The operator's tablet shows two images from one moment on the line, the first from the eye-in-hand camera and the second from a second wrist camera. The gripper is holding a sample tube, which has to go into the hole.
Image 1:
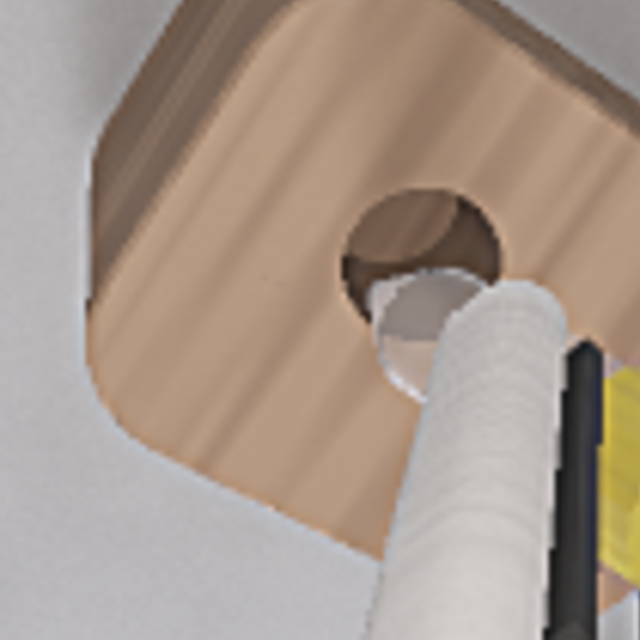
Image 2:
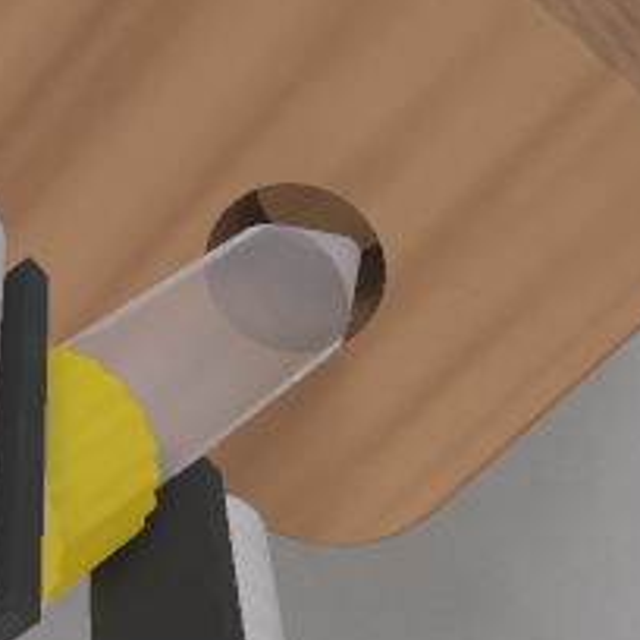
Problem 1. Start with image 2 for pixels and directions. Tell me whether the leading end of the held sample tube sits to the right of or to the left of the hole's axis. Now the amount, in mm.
3.1 mm right
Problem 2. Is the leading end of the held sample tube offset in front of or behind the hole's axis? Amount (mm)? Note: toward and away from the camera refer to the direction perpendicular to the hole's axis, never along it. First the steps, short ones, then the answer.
Image 2: tip at (344, 253), hole at (294, 270)
Image 1: tip at (382, 295), hole at (423, 266)
Let g be the gap along the axis, d the offset away from image 2's camera, and s the offset to the right in image 2
s ≈ 3.1 mm
In image 2 it looks -2.7 mm out along the axis: 0.41 g + 0.91 d - 0.02 s = -2.7
In image 1 it looks 0.7 mm out along the axis: 0.37 g - 0.73 d - 0.58 s = 0.7
Solving: g = 0.5 mm, d = -3.1 mm
Answer: 3.1 mm in front
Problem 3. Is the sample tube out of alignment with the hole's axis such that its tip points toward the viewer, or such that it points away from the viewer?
toward
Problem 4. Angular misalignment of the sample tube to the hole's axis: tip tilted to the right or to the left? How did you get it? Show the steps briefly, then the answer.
Tip at (344, 253)
30 mm back along its center line: (133, 400)
If it were straight, that would be at (275, 430)
The difference has a component of 143.7 px to the left
At about 15.47 px/mm, that's 143.7 / 15.47 = 9.3 mm
Its tail end leans asin(9.3 / 30) = 18° that way, so its tip points to the right
Answer: right
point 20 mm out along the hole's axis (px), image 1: (465, 352)
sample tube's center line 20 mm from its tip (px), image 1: (497, 371)
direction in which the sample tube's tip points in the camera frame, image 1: [-0.57, -0.39, 0.73]
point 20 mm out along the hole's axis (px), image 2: (245, 380)
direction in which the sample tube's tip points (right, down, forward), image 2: [0.57, -0.39, 0.73]
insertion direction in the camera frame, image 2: [0.27, -0.45, 0.85]
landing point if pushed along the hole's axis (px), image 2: (345, 250)
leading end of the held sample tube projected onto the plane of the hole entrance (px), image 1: (381, 293)
